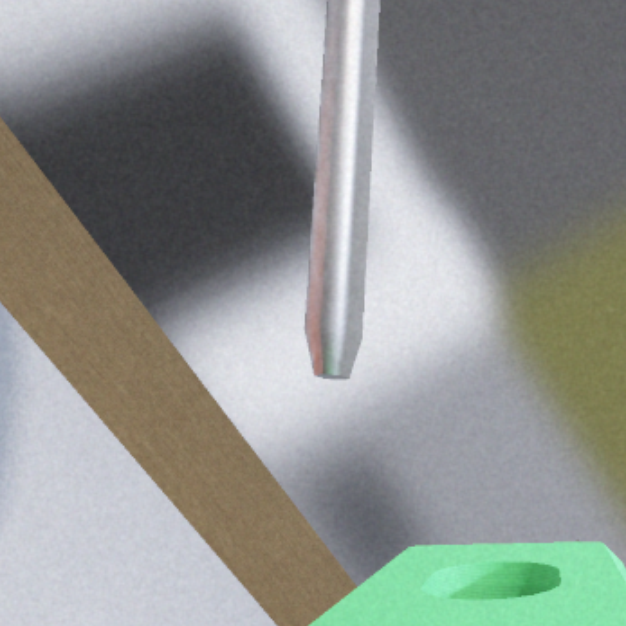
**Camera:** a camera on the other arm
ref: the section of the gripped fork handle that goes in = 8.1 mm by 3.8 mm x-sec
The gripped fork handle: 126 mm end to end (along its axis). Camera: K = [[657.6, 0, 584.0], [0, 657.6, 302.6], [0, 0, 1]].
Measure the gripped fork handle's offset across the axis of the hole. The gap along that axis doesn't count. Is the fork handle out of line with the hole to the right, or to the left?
left
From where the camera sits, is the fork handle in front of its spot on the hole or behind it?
behind
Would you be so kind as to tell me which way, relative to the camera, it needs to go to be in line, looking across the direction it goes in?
Toward the camera
